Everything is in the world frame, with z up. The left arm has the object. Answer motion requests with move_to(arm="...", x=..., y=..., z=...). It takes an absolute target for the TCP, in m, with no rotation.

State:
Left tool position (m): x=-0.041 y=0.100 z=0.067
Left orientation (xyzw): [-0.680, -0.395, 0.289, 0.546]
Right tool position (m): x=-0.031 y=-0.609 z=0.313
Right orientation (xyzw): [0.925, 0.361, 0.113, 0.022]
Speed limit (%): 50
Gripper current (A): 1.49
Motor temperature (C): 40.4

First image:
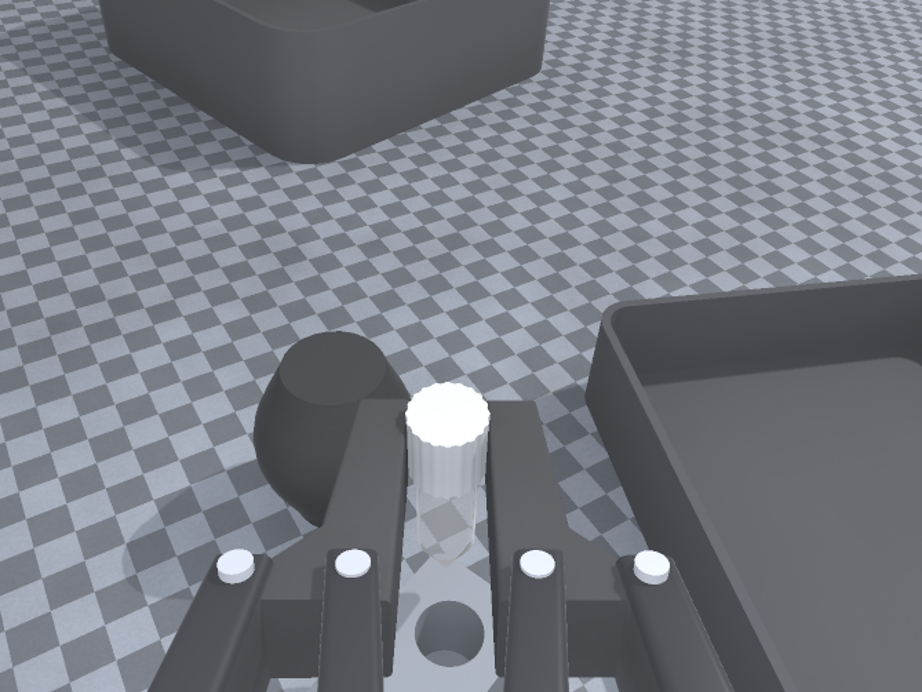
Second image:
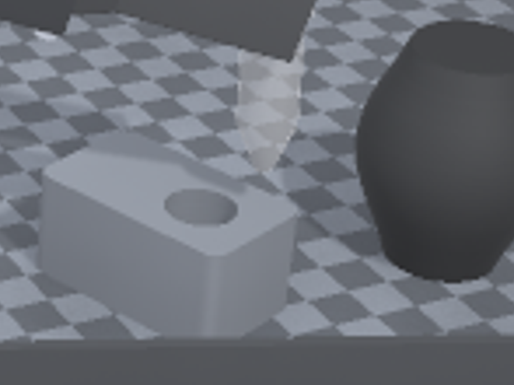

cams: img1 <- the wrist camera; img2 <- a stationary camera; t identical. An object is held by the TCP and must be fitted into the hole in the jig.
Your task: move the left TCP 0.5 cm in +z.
move_to(arm="left", x=-0.041, y=0.100, z=0.072)
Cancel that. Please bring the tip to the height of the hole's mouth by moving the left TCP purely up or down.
move_to(arm="left", x=-0.041, y=0.100, z=0.059)
